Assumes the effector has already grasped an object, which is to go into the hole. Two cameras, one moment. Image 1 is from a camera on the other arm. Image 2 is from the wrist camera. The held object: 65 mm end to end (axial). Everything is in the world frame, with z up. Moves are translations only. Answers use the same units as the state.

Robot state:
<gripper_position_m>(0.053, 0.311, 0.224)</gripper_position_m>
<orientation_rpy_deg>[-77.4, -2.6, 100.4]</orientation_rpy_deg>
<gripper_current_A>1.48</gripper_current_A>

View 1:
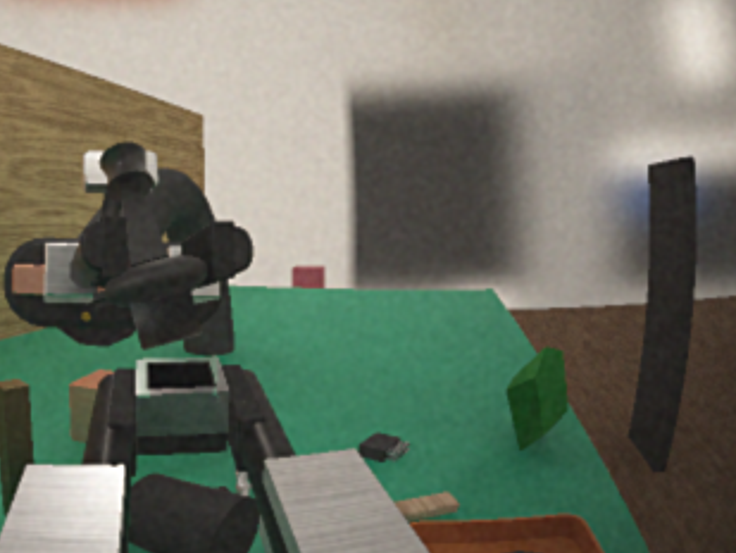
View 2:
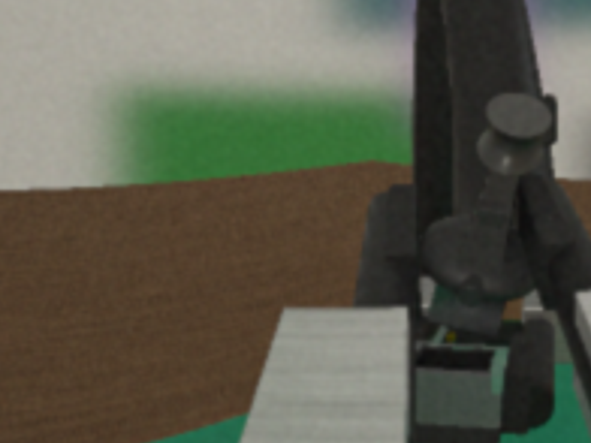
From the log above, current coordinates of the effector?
(0.053, 0.311, 0.224)
